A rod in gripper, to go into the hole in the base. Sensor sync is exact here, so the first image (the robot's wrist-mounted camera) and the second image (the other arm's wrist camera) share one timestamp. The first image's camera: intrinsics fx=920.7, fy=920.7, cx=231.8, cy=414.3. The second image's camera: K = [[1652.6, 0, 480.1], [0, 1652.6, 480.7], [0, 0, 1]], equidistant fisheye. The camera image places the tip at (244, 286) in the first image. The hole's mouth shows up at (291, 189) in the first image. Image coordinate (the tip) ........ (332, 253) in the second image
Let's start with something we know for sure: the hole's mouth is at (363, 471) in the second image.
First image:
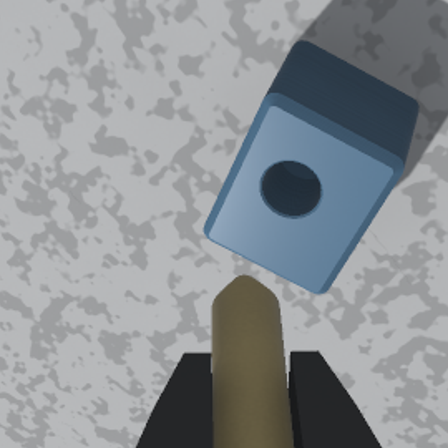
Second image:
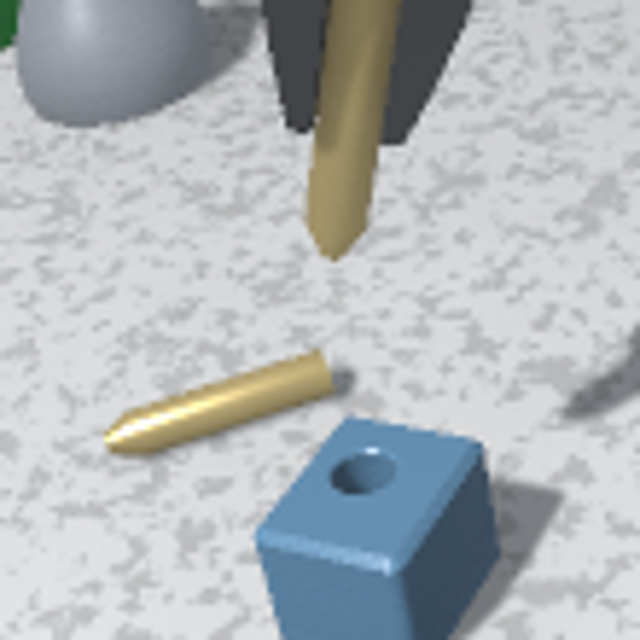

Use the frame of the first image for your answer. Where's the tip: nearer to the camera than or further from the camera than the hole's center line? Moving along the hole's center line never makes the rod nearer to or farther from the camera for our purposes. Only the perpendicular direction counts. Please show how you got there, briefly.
The first image: tip at (244, 286), hole at (291, 189)
The second image: tip at (332, 253), hole at (363, 471)
Let g be the gap along the axis, d the offset away from the first image's camera, and s the offset to the right in the first image
s ≈ -0.9 mm
In the first image it looks 17.4 mm out along the axis: 0.52 g + 0.86 d = 17.4
In the second image it looks 38.2 mm out along the axis: 0.79 g - 0.53 d - 0.31 s = 38.2
Solving: g = 43.8 mm, d = -6.3 mm
Final answer: nearer
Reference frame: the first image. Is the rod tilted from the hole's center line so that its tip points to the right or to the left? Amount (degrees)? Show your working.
Tip at (244, 286)
30 mm back along its center line: (251, 408)
If it were straight, that would be at (193, 402)
The difference has a component of 54.8 px to the right
At about 6.91 px/mm, that's 54.8 / 6.91 = 7.9 mm
Its back end leans asin(7.9 / 30) = 15° that way, so its tip points to the left
Final answer: 15 deg left
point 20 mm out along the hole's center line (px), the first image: (269, 241)
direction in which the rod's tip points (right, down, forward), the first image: [-0.02, -0.69, 0.72]
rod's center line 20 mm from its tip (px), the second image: (345, 153)
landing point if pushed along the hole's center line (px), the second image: (372, 450)
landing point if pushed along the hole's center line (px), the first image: (297, 163)
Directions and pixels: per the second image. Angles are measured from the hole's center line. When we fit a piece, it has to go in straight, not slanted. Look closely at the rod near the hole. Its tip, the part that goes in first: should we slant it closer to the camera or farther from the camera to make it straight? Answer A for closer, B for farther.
A
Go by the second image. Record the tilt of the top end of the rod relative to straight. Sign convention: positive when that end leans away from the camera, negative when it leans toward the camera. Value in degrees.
-4°
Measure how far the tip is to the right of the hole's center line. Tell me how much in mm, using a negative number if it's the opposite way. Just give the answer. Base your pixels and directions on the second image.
2.3
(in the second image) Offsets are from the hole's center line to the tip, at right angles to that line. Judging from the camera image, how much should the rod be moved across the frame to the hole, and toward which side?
2.3 mm toward the left
